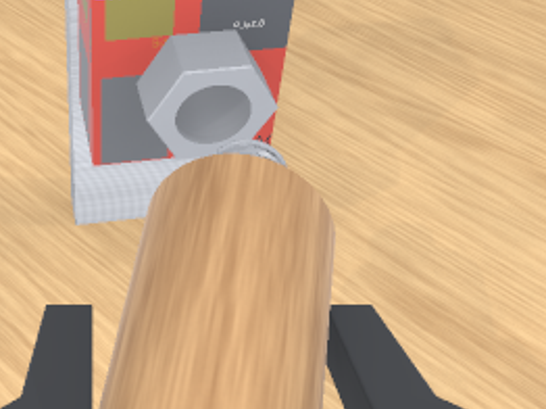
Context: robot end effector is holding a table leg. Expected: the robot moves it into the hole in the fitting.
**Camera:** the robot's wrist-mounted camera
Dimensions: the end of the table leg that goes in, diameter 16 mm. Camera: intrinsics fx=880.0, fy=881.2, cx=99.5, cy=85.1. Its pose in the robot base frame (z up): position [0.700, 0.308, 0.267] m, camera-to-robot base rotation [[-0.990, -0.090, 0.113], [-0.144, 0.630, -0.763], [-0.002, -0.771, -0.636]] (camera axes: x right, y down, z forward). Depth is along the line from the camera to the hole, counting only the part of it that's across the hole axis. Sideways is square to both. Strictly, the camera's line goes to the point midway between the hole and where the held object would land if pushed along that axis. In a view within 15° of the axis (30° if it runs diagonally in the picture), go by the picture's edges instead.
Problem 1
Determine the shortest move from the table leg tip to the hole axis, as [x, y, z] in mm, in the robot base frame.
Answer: [0.3, 0.1, -6.9]
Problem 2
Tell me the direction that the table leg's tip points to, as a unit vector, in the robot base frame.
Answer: [-0.09, -0.97, -0.21]
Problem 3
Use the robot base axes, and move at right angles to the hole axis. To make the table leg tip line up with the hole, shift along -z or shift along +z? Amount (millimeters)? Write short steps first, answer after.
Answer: Move right ≈ -2.7 mm, along [-0.90, -0.27, 0.34]
Move farther from the camera ≈ 6.4 mm, along [-0.33, -0.10, -0.94]
z: -2.7 × 0.34 + 6.4 × -0.94 = -6.9 mm
So: -z, 6.9 mm
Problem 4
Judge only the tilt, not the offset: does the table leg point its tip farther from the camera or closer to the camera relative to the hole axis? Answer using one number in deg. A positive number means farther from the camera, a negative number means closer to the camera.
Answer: 20
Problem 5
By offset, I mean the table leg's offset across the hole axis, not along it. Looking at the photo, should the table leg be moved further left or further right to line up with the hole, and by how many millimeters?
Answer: Further left, 2.7 mm
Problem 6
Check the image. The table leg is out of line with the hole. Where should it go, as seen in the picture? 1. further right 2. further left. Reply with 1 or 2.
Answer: 2
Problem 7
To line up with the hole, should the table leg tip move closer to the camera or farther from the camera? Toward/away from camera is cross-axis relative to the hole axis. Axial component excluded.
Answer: farther
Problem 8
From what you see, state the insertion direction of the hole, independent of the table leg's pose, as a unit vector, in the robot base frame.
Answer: [0.29, -0.96, 0.00]
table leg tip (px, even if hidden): (248, 171)
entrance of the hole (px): (213, 115)
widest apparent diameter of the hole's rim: 78 px
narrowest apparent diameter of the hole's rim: 56 px
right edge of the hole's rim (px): (250, 101)
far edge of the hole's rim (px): (223, 140)
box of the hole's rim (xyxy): [175, 85, 251, 144]
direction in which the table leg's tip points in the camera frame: [0.23, -0.44, 0.87]
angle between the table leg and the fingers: 16°
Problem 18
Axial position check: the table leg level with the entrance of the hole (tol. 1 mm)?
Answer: no
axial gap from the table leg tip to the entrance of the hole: 24.9 mm
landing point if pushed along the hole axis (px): (217, 91)
